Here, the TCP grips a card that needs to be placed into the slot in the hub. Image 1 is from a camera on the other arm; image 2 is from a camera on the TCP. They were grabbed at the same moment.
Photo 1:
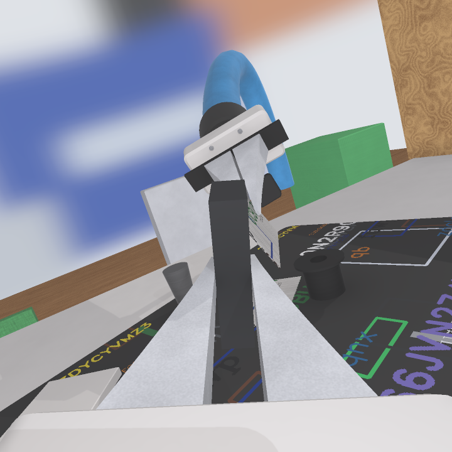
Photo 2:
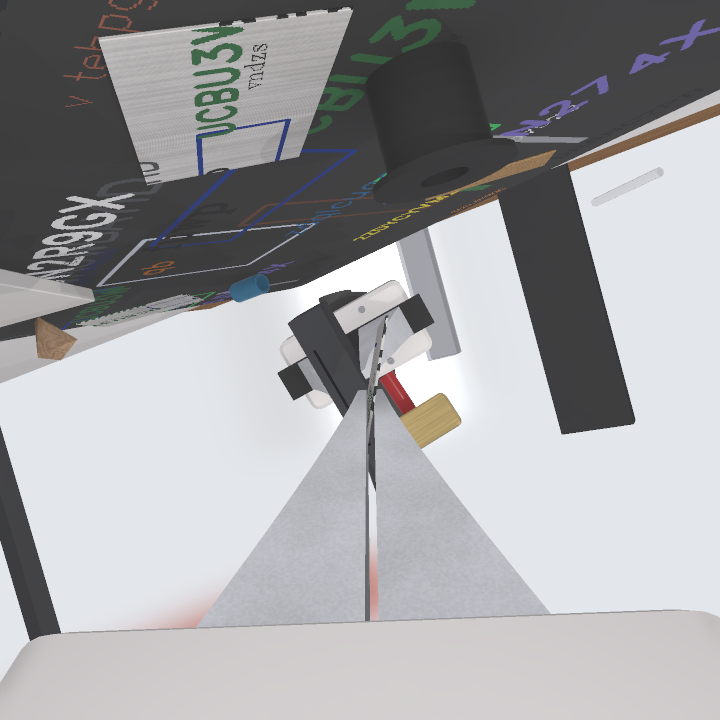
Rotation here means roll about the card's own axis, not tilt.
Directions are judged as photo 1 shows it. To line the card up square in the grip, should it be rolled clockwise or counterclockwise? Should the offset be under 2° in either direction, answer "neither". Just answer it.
Clockwise

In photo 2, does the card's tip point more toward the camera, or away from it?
Away
